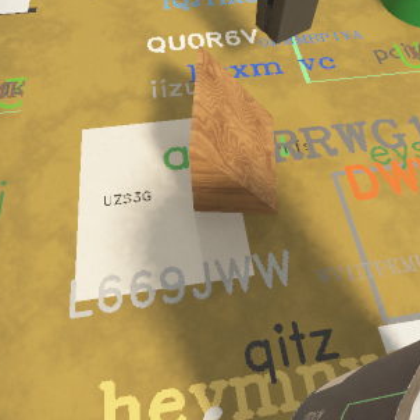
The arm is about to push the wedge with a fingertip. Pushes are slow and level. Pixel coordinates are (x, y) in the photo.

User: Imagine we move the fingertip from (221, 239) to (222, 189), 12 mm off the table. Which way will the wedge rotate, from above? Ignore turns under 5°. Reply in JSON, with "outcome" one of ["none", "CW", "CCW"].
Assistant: {"outcome": "none"}
